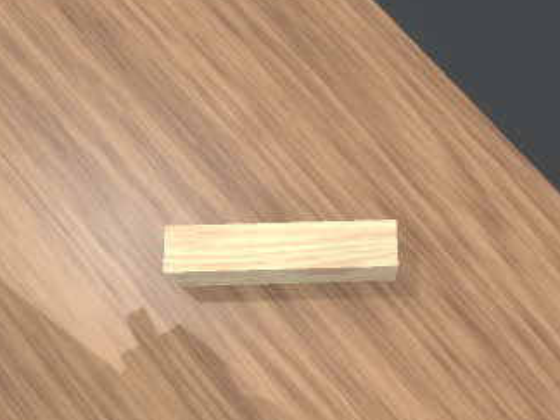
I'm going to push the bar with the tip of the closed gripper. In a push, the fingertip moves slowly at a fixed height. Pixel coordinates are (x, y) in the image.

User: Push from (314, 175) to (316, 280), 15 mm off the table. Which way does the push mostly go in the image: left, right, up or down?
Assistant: down

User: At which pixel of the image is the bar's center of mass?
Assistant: (284, 254)

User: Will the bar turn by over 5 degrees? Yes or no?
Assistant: Yes
